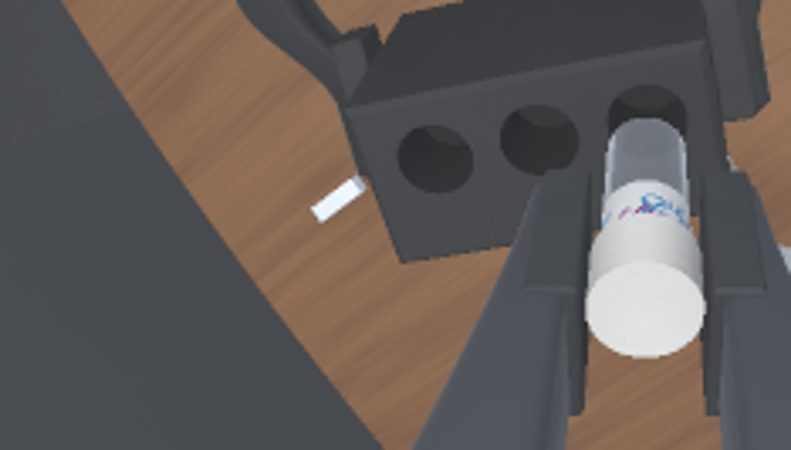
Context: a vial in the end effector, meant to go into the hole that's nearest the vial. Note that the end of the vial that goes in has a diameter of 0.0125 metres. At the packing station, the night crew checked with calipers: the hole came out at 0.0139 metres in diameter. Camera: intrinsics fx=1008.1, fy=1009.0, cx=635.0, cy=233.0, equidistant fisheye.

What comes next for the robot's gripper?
It's lined up and straight, so guide it straight in.
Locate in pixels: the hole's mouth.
(647, 121)
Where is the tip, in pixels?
(646, 149)
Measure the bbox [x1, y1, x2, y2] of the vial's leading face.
[611, 118, 681, 179]
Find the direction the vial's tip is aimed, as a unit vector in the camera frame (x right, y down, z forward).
[0.01, -0.54, 0.84]
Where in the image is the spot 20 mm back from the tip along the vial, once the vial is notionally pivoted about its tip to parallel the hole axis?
(646, 214)
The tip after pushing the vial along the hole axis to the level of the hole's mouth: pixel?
(646, 121)
